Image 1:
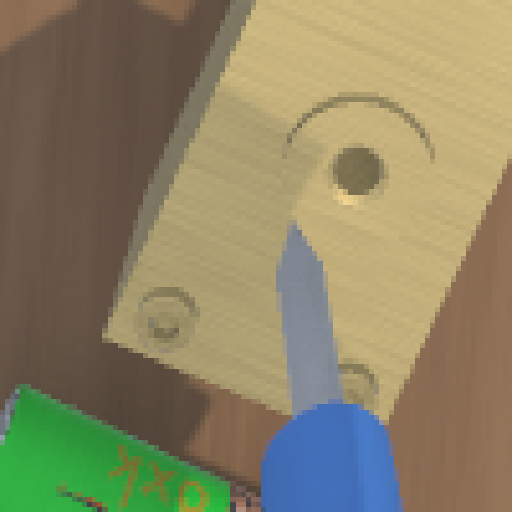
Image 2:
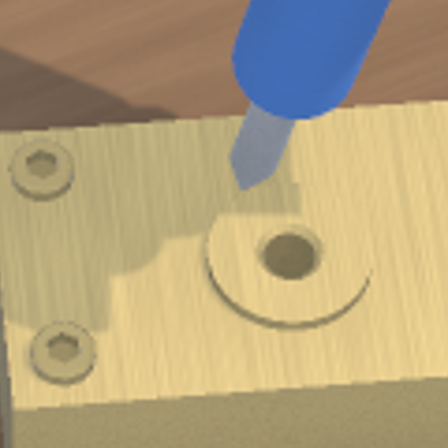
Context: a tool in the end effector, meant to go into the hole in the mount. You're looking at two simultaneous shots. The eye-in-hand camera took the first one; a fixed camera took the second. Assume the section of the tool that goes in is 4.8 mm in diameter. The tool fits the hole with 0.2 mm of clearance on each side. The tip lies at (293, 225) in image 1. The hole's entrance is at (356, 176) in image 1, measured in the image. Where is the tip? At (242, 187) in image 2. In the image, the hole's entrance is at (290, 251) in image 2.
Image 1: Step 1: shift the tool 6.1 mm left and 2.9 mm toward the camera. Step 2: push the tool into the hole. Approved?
No. That move goes the wrong way. Tilt the tool's rear end 12° left, pivoting on its tip. Move the tool 6.1 mm right and 2.9 mm toward the camera. Then push it straight in.
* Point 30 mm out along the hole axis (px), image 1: (331, 393)
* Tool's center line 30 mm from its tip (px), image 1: (324, 454)
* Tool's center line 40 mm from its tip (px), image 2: (309, 24)
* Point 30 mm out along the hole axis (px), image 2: (309, 85)
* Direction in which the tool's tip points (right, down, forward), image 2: [-0.10, 0.35, 0.93]
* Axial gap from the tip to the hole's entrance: 4.9 mm
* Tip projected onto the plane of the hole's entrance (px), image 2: (240, 212)
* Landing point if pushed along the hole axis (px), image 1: (298, 194)

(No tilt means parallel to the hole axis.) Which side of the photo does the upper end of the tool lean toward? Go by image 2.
The right.

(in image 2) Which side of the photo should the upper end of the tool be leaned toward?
The left.
